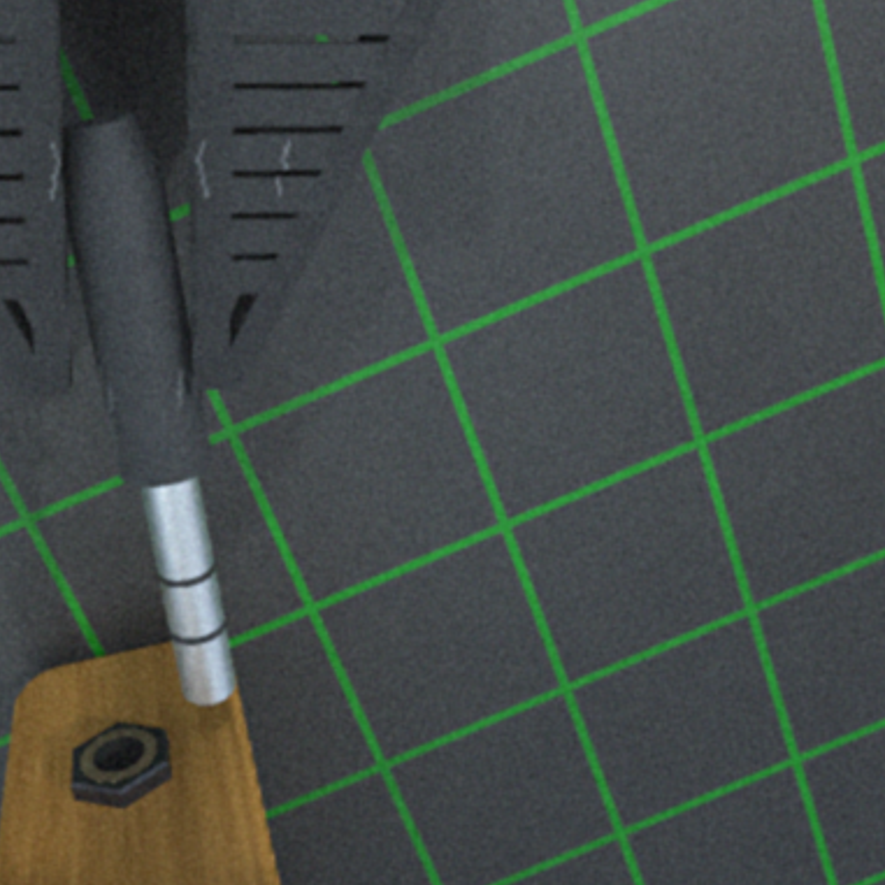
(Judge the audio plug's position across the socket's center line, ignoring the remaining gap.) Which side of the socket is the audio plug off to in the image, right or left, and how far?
Right, 12 mm
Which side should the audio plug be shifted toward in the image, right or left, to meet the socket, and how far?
Left, 12 mm
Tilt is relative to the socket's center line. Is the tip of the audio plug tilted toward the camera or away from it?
away
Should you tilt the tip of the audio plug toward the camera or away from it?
toward
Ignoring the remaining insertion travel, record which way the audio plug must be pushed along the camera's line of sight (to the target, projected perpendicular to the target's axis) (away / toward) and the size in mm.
Away, 5 mm
